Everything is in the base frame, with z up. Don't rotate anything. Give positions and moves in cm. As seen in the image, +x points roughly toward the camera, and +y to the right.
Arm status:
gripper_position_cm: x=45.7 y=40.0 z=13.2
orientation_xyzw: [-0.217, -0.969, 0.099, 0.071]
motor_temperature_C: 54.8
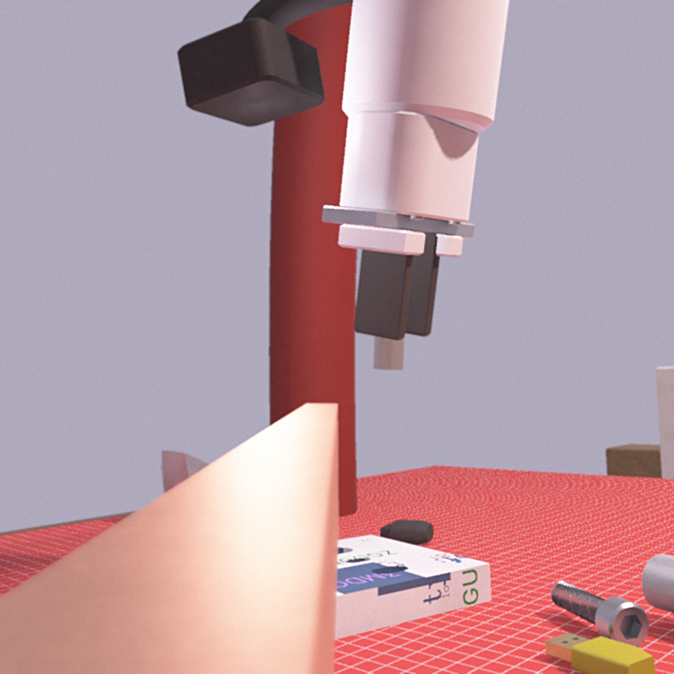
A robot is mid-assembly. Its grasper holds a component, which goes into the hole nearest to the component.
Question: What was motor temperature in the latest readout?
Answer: 54.8 C
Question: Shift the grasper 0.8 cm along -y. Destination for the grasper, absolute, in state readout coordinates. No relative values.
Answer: x=45.7 y=39.2 z=13.2
